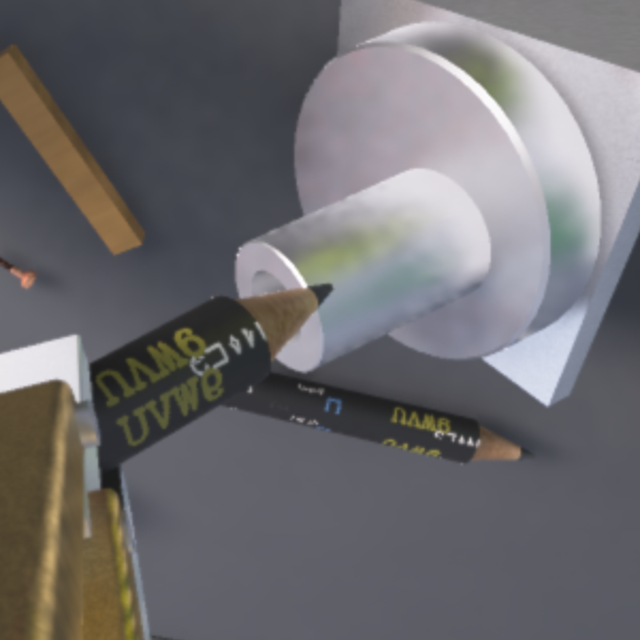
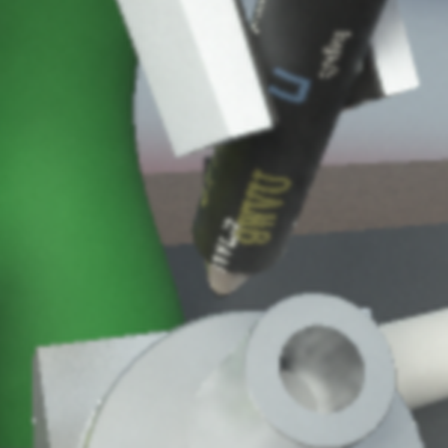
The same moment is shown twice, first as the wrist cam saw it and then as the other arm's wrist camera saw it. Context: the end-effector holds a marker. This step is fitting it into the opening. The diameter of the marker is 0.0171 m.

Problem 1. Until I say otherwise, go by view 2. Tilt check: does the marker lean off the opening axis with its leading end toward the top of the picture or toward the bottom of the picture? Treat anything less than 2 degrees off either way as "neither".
Down

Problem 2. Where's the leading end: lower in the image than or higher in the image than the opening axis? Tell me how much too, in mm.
10.9 mm higher

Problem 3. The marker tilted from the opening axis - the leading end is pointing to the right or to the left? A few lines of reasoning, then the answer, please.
Leading end at (218, 296)
50 mm back along its center line: (271, 145)
If it were straight, that would be at (303, 183)
The difference has a component of 35.3 px to the left
At about 6.09 px/mm, that's 35.3 / 6.09 = 5.8 mm
Its rear end leans asin(5.8 / 50) = 7° that way, so its leading end points to the right
Answer: Right
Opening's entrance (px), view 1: (274, 307)
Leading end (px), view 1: (329, 287)
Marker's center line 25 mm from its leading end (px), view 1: (228, 344)
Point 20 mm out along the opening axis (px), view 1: (196, 344)
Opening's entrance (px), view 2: (322, 368)
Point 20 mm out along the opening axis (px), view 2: (360, 334)
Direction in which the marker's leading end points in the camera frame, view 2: [-0.34, 0.59, 0.74]
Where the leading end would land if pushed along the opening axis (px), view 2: (218, 296)
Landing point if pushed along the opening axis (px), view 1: (331, 286)
